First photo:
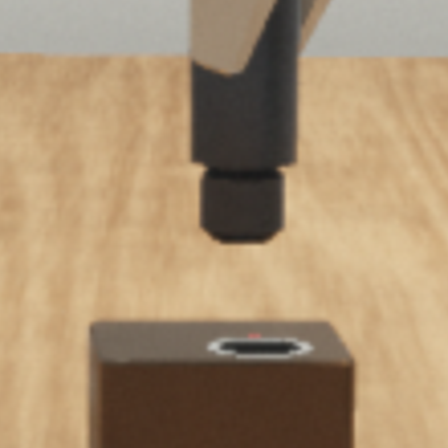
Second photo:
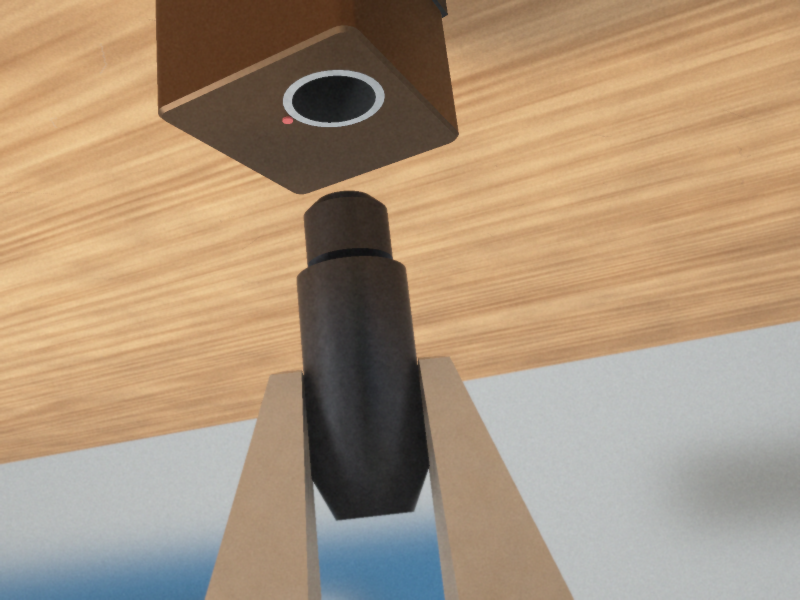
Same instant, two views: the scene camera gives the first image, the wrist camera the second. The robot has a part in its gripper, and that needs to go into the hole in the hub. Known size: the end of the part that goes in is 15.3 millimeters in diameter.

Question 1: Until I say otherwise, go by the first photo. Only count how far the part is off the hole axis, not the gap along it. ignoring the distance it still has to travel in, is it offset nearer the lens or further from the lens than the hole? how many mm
further from the lens, 1.5 mm

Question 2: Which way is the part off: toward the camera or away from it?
Away from the camera, 1.5 mm.

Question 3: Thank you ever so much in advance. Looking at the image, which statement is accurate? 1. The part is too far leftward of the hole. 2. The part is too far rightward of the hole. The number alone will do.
1
